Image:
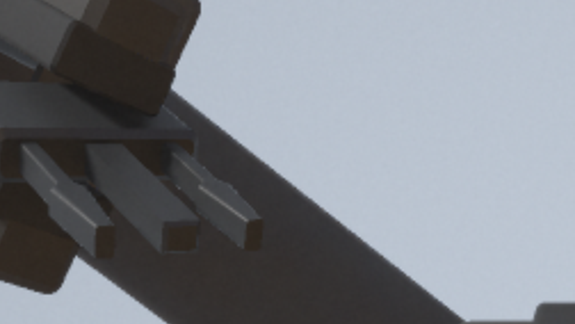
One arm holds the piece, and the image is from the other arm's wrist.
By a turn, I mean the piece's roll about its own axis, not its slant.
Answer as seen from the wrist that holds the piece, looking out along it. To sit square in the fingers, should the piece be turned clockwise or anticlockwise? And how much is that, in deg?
Anticlockwise, 23.6°
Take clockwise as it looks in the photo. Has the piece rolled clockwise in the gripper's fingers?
No
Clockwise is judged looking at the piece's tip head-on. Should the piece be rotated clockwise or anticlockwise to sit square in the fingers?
Clockwise
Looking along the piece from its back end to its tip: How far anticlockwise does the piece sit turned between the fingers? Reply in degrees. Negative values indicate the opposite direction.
-23.6
